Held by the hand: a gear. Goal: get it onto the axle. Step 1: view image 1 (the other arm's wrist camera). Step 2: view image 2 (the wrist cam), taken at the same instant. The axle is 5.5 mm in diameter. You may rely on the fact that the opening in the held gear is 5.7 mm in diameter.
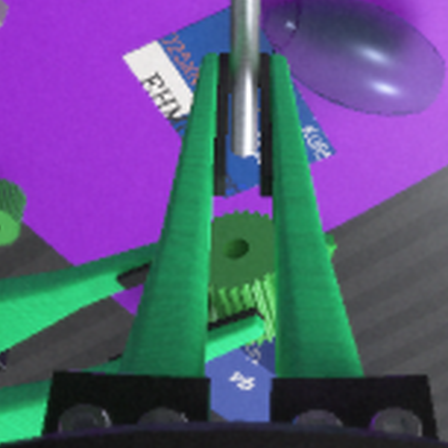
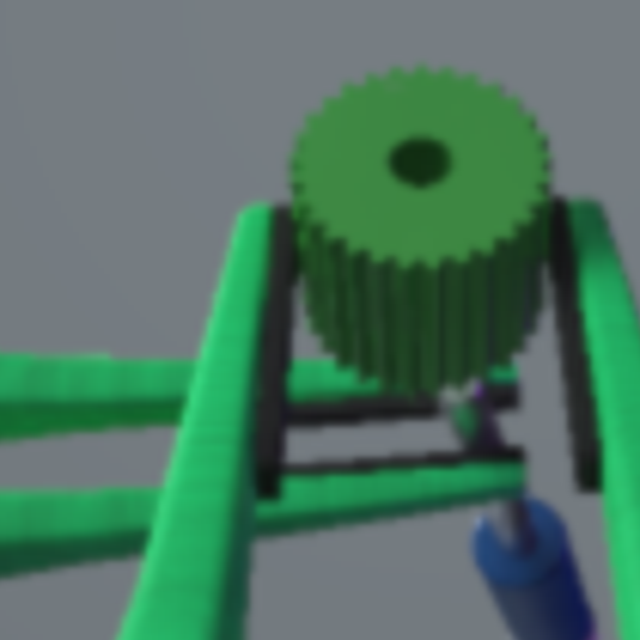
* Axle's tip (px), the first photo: (243, 149)
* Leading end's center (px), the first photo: (235, 248)
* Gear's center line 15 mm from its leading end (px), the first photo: (249, 291)
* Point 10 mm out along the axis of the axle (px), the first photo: (242, 190)
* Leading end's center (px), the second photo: (424, 296)
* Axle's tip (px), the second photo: (456, 380)
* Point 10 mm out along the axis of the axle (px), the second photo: (443, 346)
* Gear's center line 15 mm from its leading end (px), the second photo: (421, 198)
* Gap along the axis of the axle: 26 mm
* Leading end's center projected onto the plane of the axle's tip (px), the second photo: (460, 391)
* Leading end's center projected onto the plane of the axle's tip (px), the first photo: (236, 148)

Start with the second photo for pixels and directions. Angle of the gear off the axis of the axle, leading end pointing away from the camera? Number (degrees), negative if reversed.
-9

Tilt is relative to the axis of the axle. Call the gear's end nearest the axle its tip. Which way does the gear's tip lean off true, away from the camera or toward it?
Toward

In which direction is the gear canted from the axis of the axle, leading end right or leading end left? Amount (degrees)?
11° left
